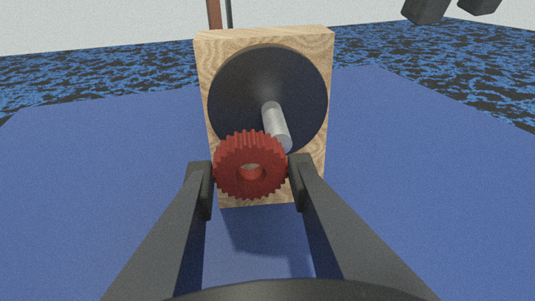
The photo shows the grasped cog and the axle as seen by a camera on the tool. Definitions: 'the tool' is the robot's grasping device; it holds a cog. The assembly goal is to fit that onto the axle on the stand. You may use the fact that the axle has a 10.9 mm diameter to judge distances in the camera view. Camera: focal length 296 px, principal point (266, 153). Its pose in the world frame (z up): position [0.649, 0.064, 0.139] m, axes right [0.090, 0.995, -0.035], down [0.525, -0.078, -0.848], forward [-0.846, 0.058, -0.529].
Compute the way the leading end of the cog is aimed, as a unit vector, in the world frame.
[-0.99, -0.01, 0.13]
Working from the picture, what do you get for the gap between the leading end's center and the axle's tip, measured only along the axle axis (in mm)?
8
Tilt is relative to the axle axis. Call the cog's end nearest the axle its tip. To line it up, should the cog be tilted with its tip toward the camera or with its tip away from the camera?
Tilt it 8° with its tip away from the camera.
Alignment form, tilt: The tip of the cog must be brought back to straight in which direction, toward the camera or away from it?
The tip must be brought back 8° away from the camera.
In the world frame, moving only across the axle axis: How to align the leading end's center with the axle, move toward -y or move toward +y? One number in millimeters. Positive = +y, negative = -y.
14
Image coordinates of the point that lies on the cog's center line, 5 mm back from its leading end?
(250, 166)
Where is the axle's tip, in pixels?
(279, 144)
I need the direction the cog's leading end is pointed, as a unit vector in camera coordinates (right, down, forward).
[-0.10, -0.63, 0.77]
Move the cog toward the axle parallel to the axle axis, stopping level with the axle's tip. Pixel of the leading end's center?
(248, 149)
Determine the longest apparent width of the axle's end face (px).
25
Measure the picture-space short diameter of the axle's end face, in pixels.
21
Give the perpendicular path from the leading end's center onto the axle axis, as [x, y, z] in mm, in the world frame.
[0.0, 13.6, 0.9]
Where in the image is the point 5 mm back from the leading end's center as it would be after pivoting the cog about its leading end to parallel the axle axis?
(250, 165)
